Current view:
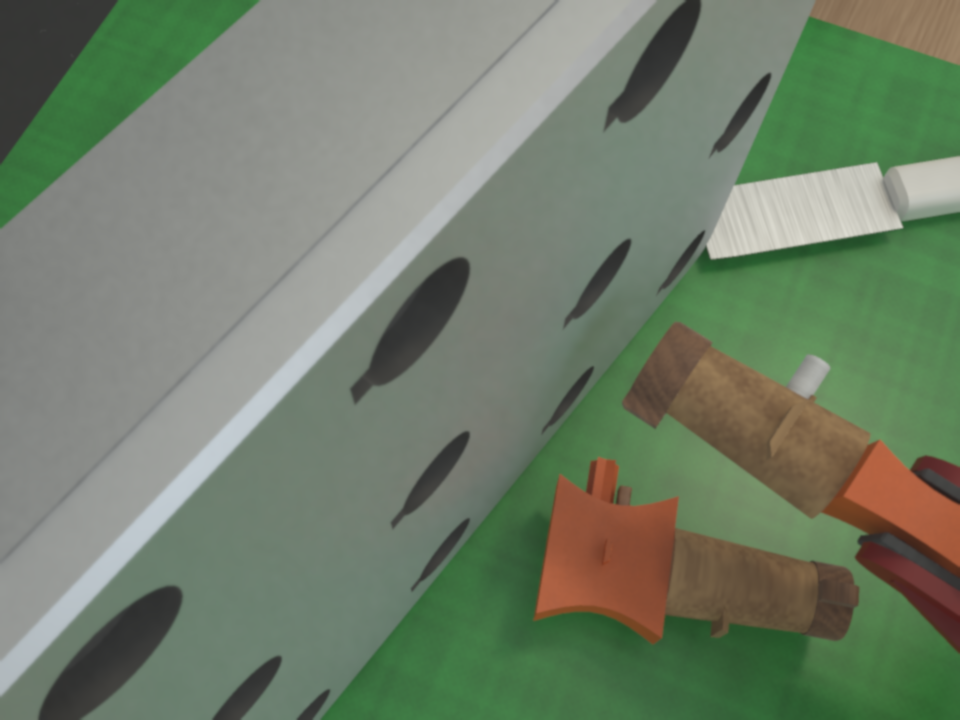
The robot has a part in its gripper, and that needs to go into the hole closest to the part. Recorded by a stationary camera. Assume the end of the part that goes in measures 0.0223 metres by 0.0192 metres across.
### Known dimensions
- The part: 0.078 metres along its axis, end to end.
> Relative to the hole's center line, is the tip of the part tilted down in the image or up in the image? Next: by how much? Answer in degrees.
Down, 3°

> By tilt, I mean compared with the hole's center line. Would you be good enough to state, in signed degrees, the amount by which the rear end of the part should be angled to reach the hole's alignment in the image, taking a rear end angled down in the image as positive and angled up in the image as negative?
+3°

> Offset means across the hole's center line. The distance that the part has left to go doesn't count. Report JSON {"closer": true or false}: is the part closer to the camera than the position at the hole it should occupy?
{"closer": false}

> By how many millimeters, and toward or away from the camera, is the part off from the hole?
14.6 mm away from the camera.

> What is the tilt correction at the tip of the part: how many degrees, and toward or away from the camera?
2° away from the camera

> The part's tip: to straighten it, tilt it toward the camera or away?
Away, by 2°.

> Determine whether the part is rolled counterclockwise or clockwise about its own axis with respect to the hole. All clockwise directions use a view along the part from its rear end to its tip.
Counterclockwise
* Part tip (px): [652, 356]
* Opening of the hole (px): [602, 279]
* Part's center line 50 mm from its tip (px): [857, 486]
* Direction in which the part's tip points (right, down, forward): [-0.82, -0.54, 0.20]
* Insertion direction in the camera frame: [-0.78, -0.58, 0.23]
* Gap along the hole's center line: 16.3 mm
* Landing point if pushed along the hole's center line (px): [592, 314]
